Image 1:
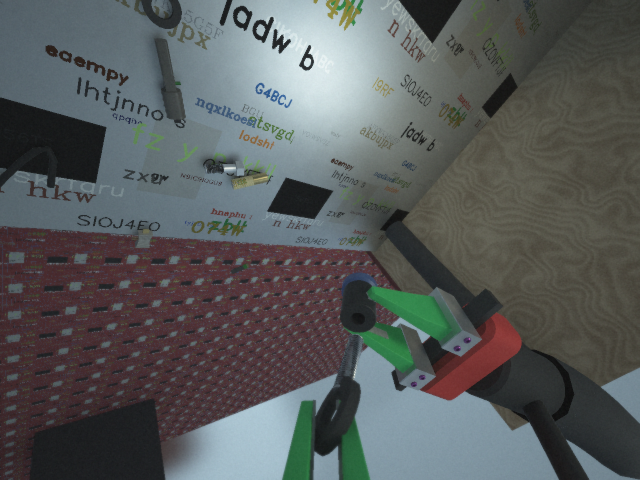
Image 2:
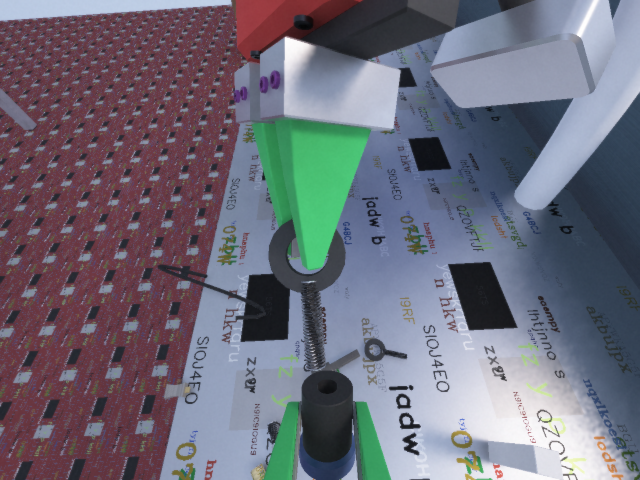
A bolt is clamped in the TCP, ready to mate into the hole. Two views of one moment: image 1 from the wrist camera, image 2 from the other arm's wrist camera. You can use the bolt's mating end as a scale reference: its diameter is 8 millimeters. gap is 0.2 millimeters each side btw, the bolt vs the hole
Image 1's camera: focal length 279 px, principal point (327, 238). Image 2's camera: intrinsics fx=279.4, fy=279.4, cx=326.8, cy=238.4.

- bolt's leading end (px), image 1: (356, 339)
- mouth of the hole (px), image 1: (357, 318)
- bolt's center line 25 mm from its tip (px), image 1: (345, 376)
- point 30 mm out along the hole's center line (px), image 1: (355, 360)
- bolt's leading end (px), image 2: (316, 366)
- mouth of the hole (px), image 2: (327, 386)
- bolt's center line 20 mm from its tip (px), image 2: (312, 315)
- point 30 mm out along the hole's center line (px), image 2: (327, 316)
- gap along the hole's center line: 11 mm
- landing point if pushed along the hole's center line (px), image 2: (316, 390)
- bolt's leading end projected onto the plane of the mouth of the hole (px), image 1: (357, 325)
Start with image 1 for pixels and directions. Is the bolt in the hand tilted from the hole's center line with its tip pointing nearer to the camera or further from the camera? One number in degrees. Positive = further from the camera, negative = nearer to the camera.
1
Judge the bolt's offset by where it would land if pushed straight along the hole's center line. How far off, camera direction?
5 mm too far from the camera.
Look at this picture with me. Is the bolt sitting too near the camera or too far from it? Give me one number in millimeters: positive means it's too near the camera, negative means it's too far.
-5 mm
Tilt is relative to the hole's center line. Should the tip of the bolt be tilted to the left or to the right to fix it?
The tip should be tilted to the left.
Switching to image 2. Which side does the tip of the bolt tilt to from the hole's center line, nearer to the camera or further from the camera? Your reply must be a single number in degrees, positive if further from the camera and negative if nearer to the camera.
-8
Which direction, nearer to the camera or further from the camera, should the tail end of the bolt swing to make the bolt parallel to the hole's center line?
nearer
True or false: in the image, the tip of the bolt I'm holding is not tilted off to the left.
True
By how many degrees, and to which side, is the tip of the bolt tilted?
4° to the right
